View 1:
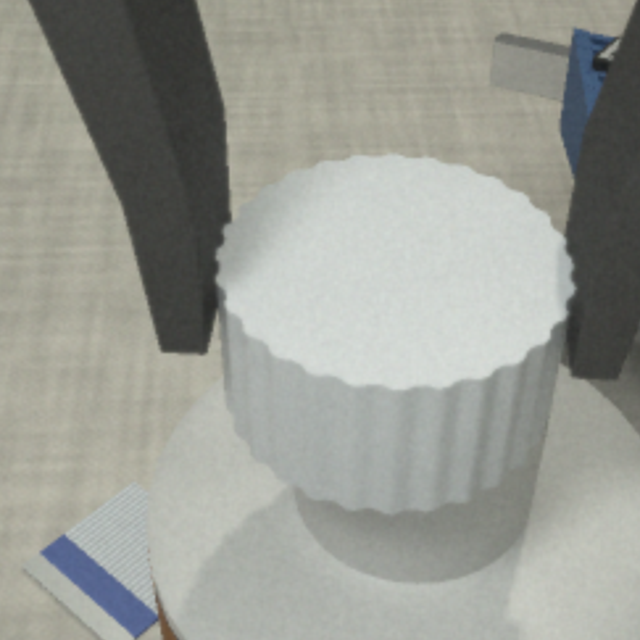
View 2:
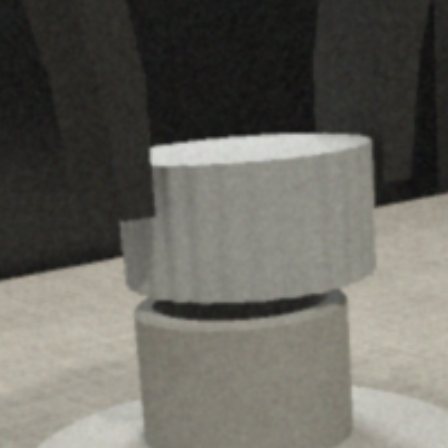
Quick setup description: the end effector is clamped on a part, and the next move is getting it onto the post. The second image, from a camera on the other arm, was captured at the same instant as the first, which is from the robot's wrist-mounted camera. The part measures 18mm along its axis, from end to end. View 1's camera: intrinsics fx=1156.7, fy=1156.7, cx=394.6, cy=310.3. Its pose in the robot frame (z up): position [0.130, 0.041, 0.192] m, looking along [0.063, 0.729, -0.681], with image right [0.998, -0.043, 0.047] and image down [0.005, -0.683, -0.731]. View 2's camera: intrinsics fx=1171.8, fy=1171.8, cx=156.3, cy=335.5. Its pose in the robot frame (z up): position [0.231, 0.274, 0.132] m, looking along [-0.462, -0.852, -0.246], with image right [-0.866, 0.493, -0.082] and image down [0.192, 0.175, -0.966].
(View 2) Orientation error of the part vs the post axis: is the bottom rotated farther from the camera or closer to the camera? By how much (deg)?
0 degrees
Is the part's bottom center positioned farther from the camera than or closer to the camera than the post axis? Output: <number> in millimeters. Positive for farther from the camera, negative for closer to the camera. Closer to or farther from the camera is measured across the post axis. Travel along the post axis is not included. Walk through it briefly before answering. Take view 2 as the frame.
View 2: bottom at (249, 274), post at (239, 299)
View 1: bottom at (388, 382), post at (423, 376)
Let g be the gap along the axis, d the offset away from view 2's camera, and s the offset to the right in view 2
s ≈ 1.7 mm
In view 2 it looks 3.7 mm out along the axis: 0.98 g + 0.22 d = 3.7
In view 1 it looks -1.1 mm out along the axis: 0.69 g - 0.65 d + 0.31 s = -1.1
Solving: g = 2.6 mm, d = 5.3 mm
=> 5.3
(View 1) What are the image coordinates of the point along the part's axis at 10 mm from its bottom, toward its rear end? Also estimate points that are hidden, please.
(392, 318)
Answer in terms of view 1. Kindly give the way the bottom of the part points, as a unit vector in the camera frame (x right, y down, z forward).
[-0.05, 0.73, 0.68]
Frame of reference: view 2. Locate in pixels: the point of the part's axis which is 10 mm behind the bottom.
(245, 206)
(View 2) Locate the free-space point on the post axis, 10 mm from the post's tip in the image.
(234, 231)
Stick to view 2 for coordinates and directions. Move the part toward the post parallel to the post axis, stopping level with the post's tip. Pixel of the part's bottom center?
(250, 290)
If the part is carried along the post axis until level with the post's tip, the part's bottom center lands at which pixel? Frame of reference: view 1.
(387, 397)
